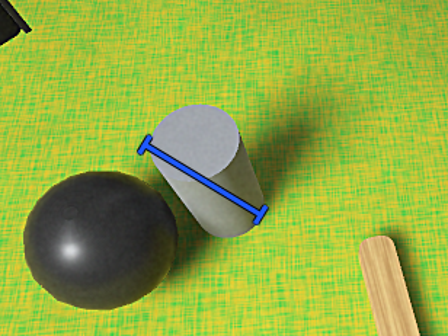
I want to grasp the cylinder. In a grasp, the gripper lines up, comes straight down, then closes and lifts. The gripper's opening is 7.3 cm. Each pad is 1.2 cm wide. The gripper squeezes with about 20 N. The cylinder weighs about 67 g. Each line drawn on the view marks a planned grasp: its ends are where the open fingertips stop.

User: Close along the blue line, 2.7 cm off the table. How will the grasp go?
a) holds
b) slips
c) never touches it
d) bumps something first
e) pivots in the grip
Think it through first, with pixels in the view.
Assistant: Open fingertips: [144, 144] and [260, 214]
Way in: clear.
The fingers overlap it by 4.2 cm from their tips.
Width at the pads: 3.7 cm
Once gripped, the pads press on it head-on.
Weight: about 67 g
Center of mass: [214, 177], 0.2 cm horizontally from the middle of where it's gripped
The pads can hold that.
Answer: a
